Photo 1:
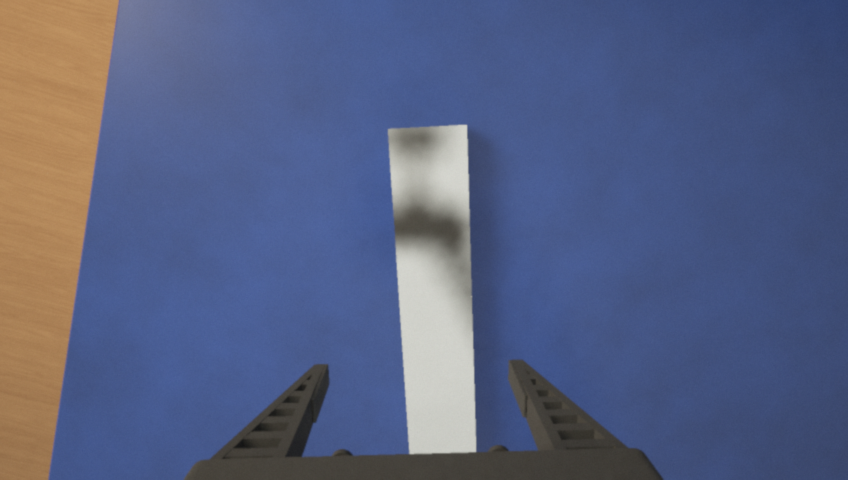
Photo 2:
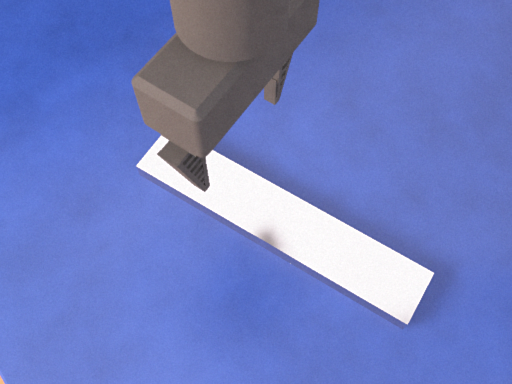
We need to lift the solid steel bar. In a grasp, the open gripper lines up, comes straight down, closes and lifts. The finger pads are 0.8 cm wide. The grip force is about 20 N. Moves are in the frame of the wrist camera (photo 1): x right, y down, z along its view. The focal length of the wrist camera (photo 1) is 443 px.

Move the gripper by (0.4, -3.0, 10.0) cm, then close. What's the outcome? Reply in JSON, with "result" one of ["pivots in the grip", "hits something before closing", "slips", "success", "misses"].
{"result": "pivots in the grip"}
